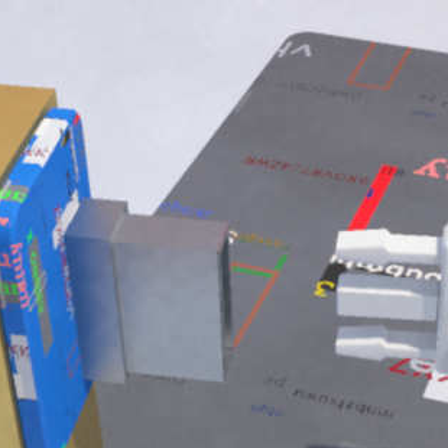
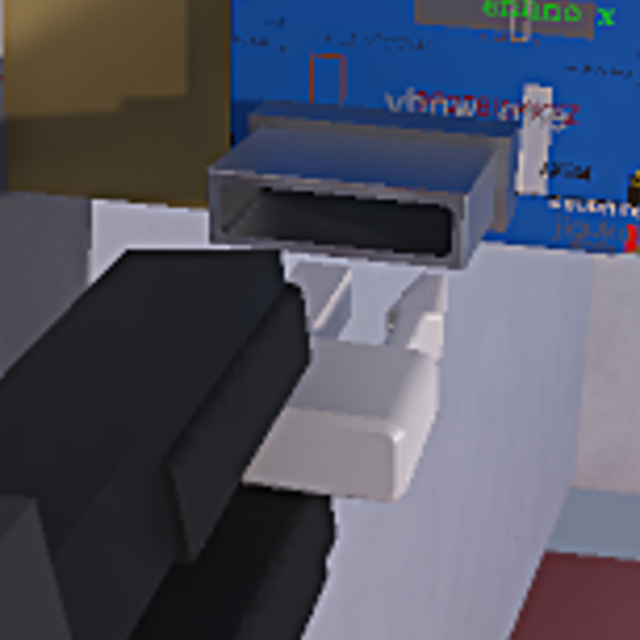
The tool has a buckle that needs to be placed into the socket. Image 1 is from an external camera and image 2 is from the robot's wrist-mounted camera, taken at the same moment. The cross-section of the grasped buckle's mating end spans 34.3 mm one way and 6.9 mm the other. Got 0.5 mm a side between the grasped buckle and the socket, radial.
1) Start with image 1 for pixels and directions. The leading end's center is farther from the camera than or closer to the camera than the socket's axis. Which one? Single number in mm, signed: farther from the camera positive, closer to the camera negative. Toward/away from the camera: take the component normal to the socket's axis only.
-4

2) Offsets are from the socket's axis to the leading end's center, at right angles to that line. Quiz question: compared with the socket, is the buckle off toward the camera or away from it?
Toward it

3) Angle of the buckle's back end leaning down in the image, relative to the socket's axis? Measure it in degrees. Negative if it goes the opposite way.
-2.0

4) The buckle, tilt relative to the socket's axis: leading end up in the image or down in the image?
down

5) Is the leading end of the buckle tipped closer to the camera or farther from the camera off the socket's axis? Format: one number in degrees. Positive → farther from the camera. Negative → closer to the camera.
-1.3

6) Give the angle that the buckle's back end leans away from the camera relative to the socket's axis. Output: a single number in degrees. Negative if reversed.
+1.3

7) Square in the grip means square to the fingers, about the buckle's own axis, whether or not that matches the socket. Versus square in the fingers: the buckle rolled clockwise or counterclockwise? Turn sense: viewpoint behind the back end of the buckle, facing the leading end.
clockwise

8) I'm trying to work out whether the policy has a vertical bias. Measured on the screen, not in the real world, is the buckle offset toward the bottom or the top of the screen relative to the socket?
Top

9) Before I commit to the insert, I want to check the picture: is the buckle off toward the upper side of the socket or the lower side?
It's off toward the upper side in the picture.
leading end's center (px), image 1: (337, 294)
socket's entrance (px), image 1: (227, 304)
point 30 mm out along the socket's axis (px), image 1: (352, 316)
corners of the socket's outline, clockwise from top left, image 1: (227, 233), (233, 350), (226, 371), (220, 253)
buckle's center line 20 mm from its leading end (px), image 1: (424, 299)
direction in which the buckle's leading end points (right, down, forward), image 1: [-0.99, -0.06, 0.09]
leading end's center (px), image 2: (326, 286)
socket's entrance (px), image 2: (333, 220)
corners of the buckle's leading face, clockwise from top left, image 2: (212, 248), (445, 275), (443, 324), (213, 297)
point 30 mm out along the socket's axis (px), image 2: (269, 294)
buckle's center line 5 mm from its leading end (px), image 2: (316, 302)
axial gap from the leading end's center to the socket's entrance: 26 mm
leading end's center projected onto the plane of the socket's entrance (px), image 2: (376, 222)
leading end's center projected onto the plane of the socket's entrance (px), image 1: (225, 283)

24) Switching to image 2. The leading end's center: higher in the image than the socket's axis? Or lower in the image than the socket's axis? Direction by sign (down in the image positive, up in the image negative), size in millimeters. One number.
0

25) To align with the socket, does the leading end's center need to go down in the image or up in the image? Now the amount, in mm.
0 mm
